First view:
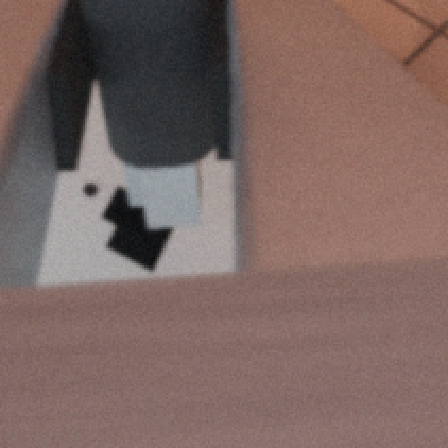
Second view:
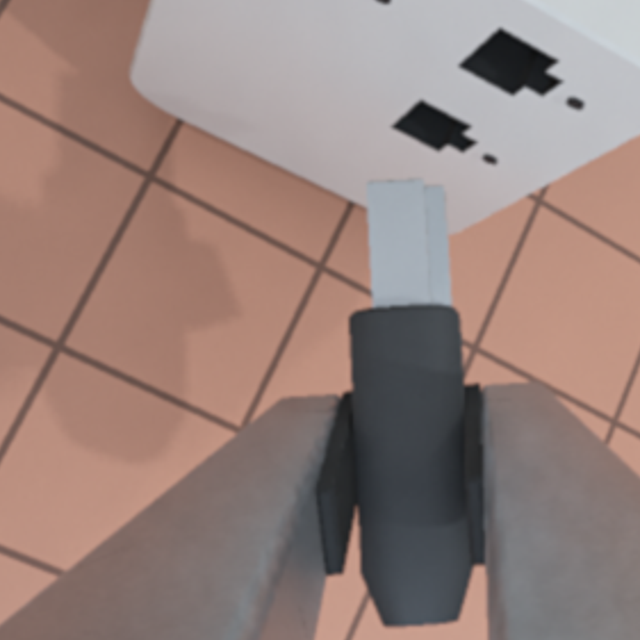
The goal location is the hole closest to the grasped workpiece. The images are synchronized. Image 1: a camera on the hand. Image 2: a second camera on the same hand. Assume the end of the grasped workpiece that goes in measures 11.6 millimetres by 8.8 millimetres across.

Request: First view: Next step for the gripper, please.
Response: Tilt the grasped workpiece's tail end 23 deg to the right and 6 deg toward the bottom of the picture, pivoting on its leading end. Roll it 23 deg clockwise, as seen from its tail end. Move the grasped workpiece 0.7 mm to the left and 0.7 mm toward the bottom of the picture. Then slide it straight in.
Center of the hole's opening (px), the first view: (147, 221)
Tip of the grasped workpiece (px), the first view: (174, 187)
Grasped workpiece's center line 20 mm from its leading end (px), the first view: (161, 88)
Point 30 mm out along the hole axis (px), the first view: (226, 110)
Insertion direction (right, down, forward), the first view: [-0.37, 0.58, 0.72]
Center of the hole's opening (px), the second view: (430, 126)
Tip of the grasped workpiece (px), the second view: (399, 192)
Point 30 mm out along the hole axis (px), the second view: (342, 351)
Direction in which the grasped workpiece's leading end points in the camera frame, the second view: [-0.06, -0.99, 0.11]
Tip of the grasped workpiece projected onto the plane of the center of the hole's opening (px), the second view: (424, 127)
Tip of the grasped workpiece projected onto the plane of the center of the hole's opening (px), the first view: (153, 217)
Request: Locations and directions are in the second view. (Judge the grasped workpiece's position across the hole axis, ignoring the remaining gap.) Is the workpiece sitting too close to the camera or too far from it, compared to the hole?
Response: Too far
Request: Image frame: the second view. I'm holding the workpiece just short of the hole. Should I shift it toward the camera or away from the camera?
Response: I should shift it toward the camera.
